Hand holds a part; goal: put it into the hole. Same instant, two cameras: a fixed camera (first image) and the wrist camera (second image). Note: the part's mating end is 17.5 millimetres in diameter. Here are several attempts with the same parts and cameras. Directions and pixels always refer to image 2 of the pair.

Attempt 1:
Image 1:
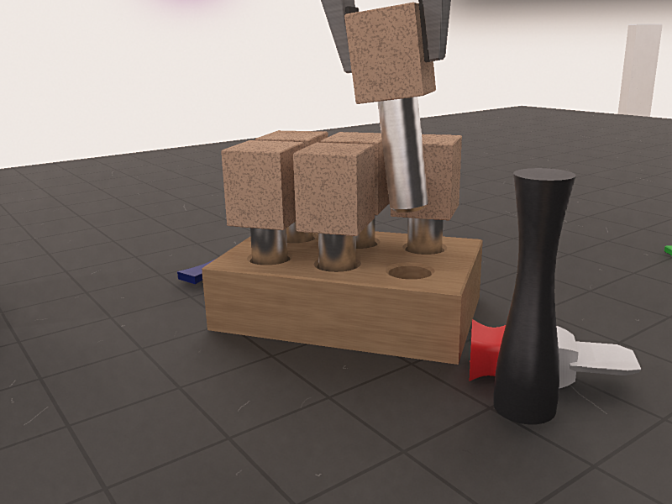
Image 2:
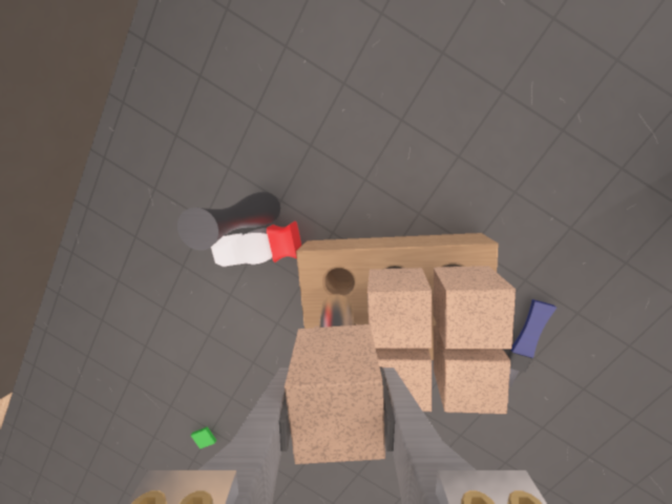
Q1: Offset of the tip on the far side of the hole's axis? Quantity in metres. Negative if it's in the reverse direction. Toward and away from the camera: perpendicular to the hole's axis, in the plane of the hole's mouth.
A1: 0.0039
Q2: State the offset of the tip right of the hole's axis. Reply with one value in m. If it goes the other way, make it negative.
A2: 0.0033
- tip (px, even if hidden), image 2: (336, 307)
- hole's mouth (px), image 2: (339, 282)
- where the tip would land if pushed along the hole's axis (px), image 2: (342, 289)

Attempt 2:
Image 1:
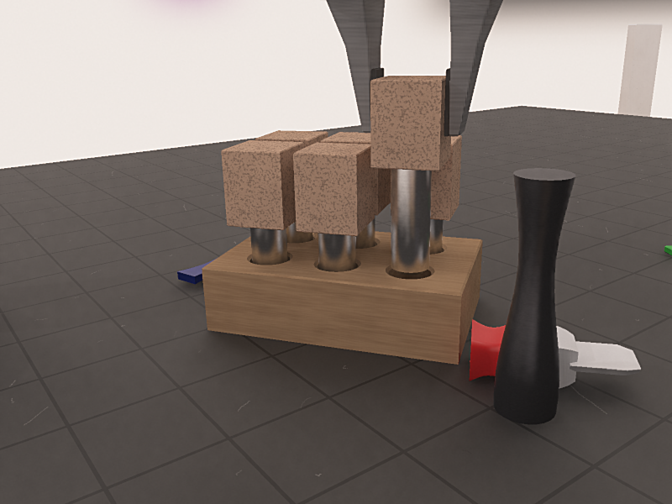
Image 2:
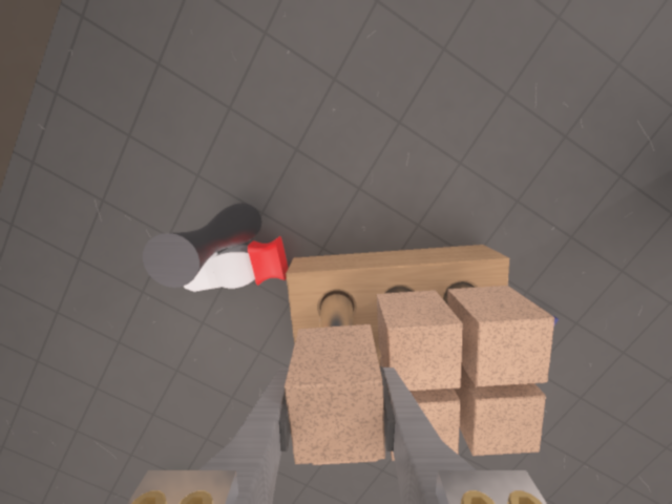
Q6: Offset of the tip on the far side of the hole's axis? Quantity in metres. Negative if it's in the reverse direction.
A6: 0.0000
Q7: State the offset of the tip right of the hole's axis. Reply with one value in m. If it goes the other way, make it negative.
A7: 0.0000
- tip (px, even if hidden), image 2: (336, 307)
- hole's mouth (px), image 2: (336, 307)
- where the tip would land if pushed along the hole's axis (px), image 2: (336, 307)

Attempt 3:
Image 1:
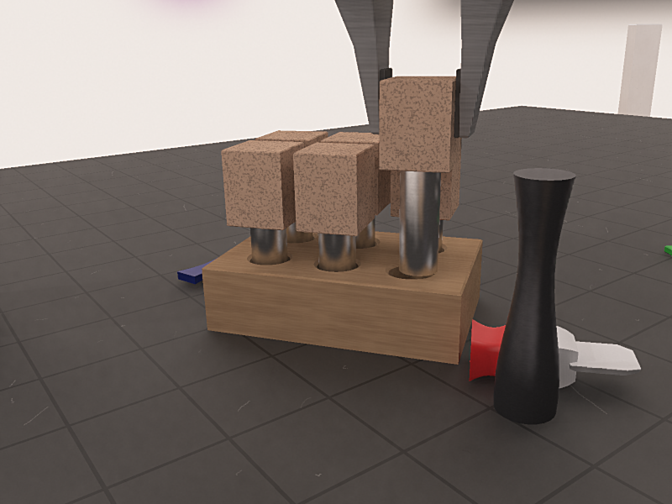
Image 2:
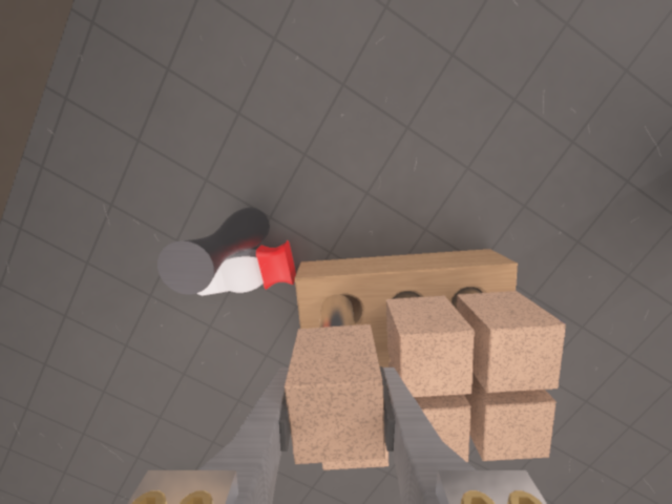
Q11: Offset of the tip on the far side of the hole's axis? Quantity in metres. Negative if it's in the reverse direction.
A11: -0.0030
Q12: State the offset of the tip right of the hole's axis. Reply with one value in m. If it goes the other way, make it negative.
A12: -0.0047
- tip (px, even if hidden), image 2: (336, 307)
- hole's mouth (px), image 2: (345, 311)
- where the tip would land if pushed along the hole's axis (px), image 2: (336, 307)
